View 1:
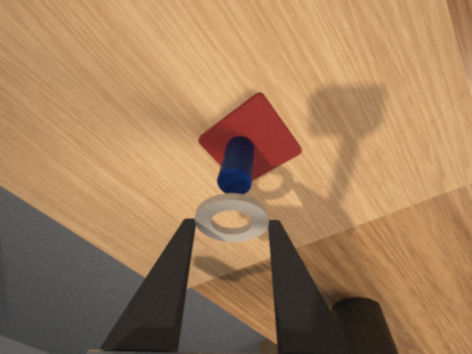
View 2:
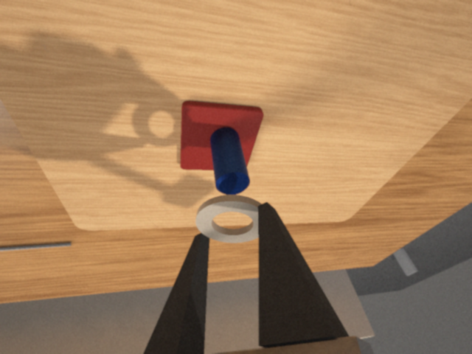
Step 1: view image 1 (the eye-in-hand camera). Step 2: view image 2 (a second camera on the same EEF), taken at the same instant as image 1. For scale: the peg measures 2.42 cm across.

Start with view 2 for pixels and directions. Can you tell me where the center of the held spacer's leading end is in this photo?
[232, 217]
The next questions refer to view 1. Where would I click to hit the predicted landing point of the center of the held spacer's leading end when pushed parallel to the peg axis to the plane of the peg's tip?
[236, 189]
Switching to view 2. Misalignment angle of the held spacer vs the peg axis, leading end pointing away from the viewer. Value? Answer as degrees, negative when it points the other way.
5
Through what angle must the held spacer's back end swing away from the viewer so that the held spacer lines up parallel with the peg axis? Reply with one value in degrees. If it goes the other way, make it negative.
5
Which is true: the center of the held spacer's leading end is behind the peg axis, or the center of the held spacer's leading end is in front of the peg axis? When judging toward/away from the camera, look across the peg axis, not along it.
In front
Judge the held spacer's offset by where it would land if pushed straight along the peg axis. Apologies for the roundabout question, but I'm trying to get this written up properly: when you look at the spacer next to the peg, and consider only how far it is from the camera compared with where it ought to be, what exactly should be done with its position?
Move it farther from the camera
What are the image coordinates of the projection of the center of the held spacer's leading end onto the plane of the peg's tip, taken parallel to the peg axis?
[227, 184]
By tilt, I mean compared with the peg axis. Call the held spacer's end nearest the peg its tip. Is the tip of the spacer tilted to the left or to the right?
The tip is tilted to the right.
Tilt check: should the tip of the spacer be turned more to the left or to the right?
left
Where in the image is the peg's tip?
[233, 186]
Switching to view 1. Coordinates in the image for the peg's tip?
[233, 184]
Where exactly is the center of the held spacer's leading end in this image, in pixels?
[232, 216]
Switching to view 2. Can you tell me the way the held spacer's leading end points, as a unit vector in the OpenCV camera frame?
[0.02, -0.71, 0.70]
